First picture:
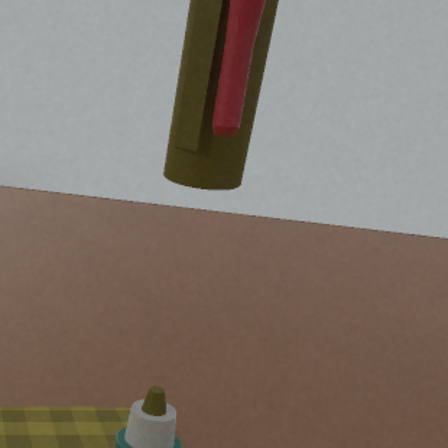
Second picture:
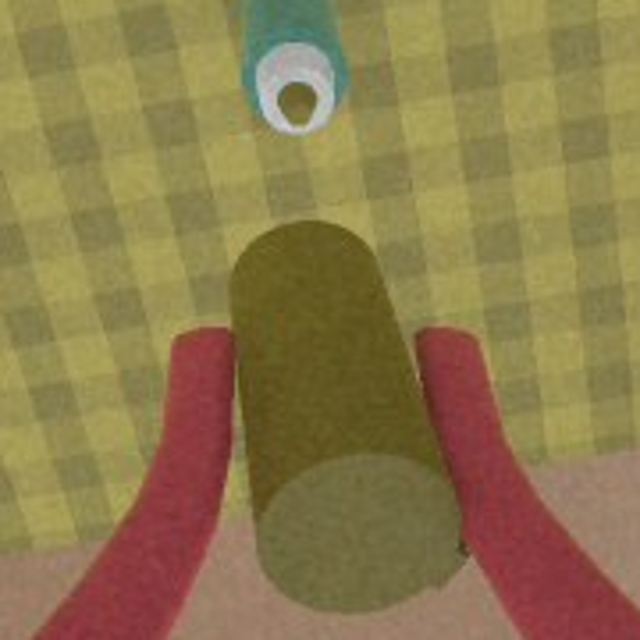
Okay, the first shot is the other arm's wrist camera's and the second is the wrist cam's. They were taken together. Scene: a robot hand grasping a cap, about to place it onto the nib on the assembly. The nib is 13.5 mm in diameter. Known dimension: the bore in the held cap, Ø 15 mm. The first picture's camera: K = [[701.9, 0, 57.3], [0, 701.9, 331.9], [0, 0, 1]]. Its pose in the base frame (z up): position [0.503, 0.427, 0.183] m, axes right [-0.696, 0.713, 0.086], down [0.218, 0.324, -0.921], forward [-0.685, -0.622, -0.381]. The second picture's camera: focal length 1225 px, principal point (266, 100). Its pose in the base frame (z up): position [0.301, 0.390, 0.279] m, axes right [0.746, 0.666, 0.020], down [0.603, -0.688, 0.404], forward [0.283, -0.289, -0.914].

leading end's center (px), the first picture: (201, 179)
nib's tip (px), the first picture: (157, 389)
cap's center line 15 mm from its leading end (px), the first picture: (213, 114)
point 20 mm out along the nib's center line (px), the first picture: (168, 319)
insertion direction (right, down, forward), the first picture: [-0.09, 0.92, 0.38]
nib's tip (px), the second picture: (298, 115)
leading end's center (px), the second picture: (305, 287)
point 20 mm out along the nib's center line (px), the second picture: (304, 172)
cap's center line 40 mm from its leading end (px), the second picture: (358, 531)
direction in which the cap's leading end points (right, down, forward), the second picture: [-0.09, -0.40, 0.91]
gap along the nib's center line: 55.0 mm
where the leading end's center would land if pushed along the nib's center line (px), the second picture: (288, 99)
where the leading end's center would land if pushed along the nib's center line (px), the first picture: (167, 387)
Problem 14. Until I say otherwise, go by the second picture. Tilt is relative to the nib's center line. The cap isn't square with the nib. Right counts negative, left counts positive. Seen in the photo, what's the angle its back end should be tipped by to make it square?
4°
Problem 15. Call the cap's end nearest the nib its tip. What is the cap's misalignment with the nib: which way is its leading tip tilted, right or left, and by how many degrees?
Left, 4 degrees
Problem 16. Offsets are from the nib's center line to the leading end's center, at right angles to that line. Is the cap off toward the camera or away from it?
toward
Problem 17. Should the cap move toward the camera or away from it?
away
